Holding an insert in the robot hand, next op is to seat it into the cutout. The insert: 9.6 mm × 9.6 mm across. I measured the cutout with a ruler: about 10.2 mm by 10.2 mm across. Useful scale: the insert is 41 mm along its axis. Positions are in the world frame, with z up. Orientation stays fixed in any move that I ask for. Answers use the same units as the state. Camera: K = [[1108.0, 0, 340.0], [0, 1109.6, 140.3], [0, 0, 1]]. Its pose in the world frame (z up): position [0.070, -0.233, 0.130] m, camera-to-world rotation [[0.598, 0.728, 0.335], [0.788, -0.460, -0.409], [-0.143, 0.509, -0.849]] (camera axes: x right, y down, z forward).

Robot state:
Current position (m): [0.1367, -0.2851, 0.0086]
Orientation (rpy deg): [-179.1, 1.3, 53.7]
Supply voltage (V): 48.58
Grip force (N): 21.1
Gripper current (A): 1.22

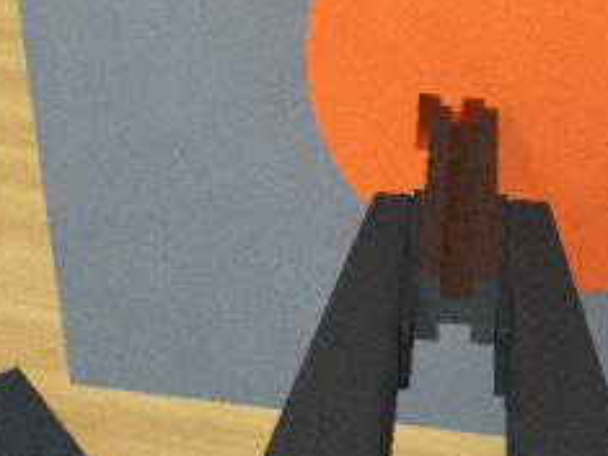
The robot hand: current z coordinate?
0.0086

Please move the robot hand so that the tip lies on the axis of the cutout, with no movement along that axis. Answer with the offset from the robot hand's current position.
[0.0003, -0.0032, 0.0000]
